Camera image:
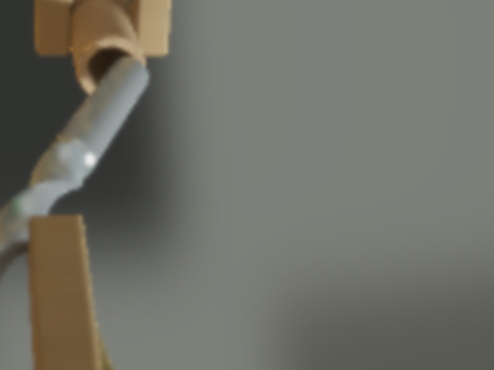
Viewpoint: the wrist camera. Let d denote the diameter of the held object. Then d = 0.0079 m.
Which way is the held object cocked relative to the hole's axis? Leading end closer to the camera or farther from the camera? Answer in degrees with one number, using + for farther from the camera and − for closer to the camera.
8
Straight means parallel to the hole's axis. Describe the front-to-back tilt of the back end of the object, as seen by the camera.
Leaning toward the camera
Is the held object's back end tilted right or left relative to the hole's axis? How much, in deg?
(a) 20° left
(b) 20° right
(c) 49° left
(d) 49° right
a
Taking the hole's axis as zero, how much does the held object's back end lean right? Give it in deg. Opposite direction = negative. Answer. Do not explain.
-20
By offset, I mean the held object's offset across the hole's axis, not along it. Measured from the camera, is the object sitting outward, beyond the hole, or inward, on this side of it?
Outward
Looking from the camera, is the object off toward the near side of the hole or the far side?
Far side
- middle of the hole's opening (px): (111,69)
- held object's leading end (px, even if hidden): (130,74)
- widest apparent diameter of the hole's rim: 50 px
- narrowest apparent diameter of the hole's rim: 46 px
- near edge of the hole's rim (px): (104,47)
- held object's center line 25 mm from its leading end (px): (96,121)
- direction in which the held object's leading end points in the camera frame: [0.34, -0.33, 0.88]
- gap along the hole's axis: 0.0023 m
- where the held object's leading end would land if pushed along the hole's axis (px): (128,69)
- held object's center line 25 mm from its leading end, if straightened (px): (147,127)
